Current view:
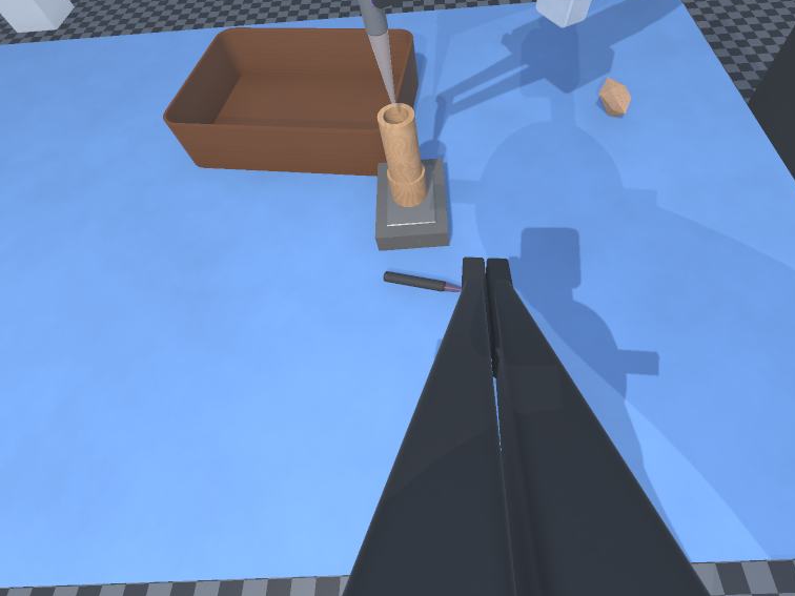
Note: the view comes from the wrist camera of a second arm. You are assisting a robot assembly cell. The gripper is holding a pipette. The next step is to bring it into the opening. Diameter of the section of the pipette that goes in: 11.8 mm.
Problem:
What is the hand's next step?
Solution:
It's lined up and straight, so slide it straight in.
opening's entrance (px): (395, 115)
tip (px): (393, 105)
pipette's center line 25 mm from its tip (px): (386, 73)
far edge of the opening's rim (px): (394, 107)
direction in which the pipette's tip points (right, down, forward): [0.09, 0.54, 0.83]
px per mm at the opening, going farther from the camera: 1.0
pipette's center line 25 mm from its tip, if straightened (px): (388, 72)
